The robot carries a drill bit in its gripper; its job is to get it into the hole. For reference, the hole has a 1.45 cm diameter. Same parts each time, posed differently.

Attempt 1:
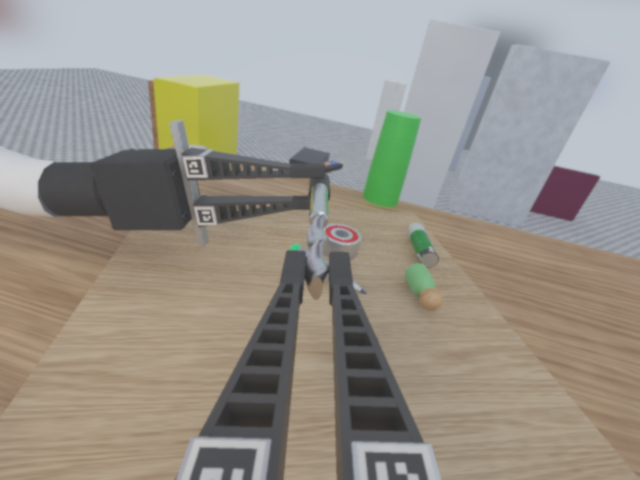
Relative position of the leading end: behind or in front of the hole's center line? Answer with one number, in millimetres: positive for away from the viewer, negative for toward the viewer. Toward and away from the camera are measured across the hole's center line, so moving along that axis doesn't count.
-4
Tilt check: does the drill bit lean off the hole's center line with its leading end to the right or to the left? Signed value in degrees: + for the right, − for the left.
0
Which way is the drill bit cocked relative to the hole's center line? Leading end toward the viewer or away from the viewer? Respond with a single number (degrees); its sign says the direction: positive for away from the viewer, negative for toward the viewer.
0
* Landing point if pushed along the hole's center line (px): [319, 189]

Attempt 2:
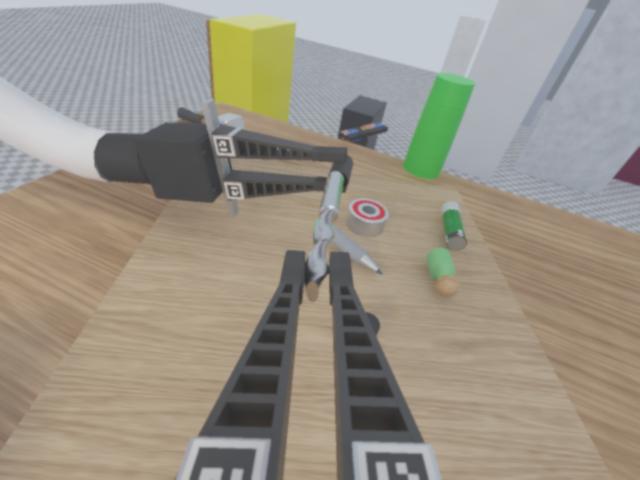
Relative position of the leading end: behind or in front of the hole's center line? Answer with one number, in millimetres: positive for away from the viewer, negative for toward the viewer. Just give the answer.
-7
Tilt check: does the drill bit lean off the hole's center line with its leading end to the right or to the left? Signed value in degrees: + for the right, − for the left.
-3
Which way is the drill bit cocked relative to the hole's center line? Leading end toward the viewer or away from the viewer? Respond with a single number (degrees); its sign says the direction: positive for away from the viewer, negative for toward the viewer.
4
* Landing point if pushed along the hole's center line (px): [337, 171]

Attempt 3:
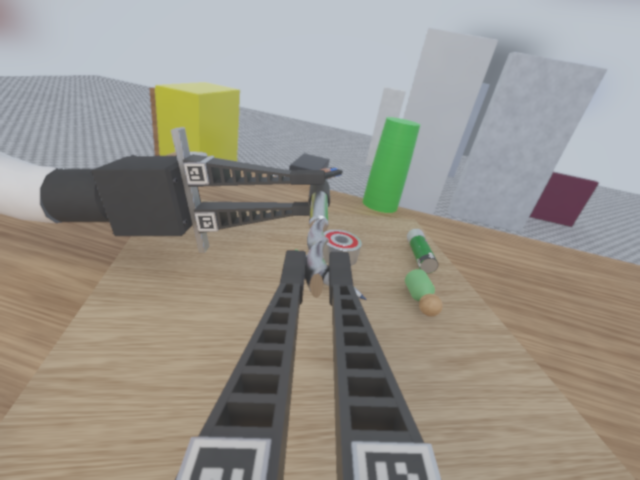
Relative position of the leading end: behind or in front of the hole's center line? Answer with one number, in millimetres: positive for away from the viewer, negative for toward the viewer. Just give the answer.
-3
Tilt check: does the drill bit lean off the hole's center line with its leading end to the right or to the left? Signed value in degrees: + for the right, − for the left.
0
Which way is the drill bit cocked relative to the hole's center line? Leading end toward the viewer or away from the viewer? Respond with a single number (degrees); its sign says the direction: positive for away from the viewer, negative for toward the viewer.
3
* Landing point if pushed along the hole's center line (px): [319, 197]

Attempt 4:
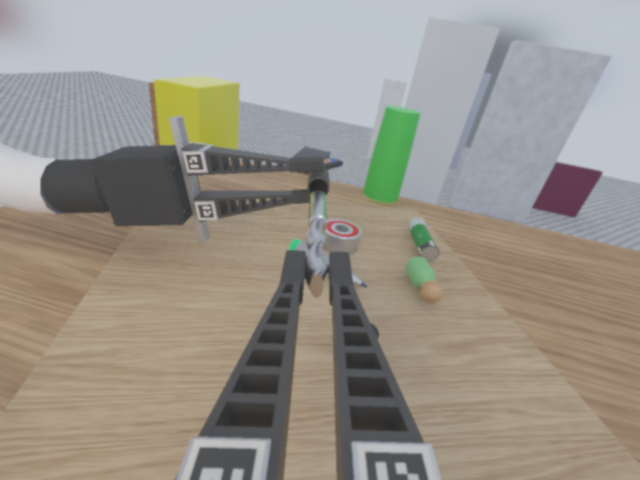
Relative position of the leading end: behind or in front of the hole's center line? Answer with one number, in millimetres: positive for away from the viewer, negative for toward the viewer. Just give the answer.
5
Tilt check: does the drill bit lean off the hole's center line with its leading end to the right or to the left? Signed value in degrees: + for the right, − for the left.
-1
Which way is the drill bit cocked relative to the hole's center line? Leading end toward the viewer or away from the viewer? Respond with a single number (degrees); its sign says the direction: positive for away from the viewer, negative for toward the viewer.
3
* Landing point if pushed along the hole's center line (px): [318, 194]

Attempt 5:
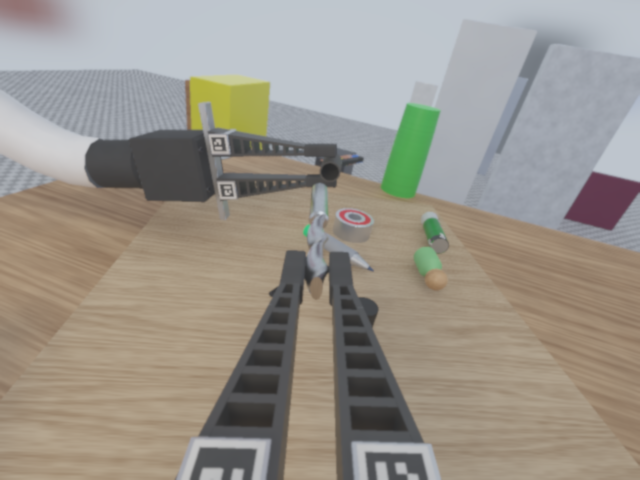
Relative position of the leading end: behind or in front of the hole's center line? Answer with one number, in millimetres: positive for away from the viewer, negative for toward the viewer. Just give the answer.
7
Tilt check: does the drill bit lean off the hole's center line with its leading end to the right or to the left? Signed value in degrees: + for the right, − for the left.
-5
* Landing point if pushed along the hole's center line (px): [323, 178]
